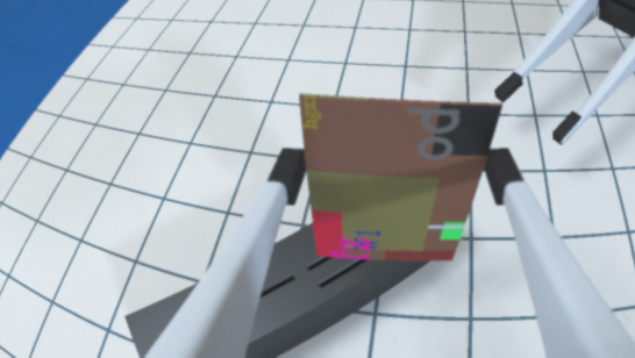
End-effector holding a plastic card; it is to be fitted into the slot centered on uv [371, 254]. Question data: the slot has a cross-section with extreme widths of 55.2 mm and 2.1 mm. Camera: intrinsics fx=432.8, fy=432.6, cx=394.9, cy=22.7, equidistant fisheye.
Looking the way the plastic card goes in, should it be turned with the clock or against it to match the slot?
Against it

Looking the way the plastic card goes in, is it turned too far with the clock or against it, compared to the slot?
With it

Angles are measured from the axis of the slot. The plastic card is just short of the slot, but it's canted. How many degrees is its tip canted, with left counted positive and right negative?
+6.0°

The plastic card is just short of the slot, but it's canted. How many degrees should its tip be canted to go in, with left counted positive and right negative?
-6.0°

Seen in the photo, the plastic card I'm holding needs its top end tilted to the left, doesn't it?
Yes

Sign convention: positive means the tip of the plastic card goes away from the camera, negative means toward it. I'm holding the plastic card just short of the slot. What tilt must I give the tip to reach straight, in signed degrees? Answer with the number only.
4.6

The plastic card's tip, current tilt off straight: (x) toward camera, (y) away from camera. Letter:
x

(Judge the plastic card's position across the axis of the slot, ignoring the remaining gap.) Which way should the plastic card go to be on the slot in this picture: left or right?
left

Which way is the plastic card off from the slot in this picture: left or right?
right

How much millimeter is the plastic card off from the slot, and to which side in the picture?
5.5 mm to the right

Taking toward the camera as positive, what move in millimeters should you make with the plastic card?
-13.4 mm
